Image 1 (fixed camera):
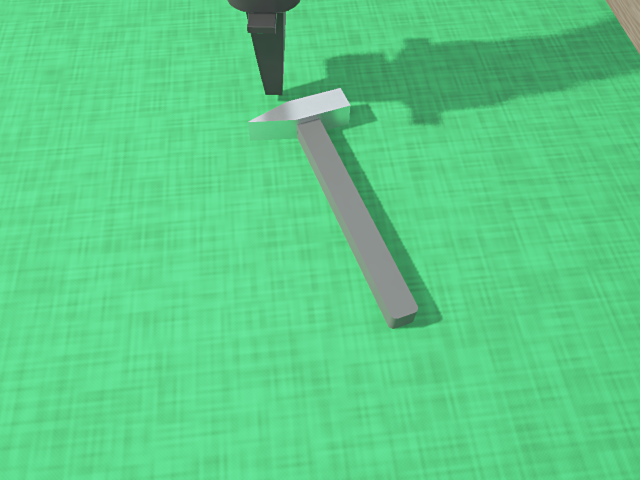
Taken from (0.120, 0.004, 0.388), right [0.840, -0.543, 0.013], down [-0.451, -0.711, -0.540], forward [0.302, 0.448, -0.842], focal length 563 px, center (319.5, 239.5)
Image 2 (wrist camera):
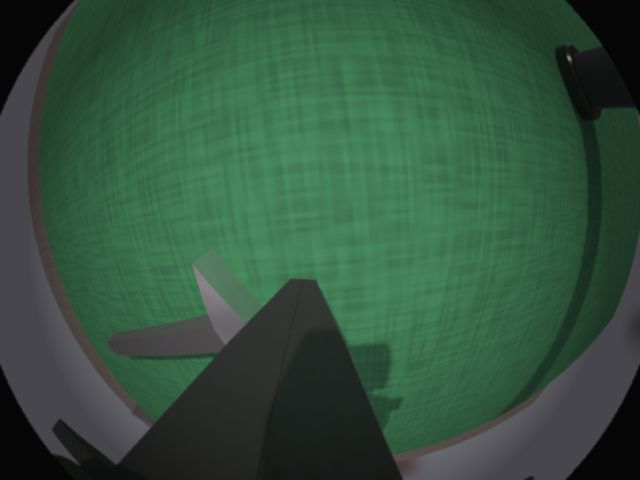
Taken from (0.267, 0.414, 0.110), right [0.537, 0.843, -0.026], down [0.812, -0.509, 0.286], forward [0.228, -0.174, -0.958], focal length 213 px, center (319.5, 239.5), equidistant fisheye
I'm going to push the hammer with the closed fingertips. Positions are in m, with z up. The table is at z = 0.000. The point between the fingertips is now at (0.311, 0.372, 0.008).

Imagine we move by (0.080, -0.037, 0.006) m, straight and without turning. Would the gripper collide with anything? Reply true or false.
false

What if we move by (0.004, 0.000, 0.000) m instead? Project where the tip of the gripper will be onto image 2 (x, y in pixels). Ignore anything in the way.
(308, 296)
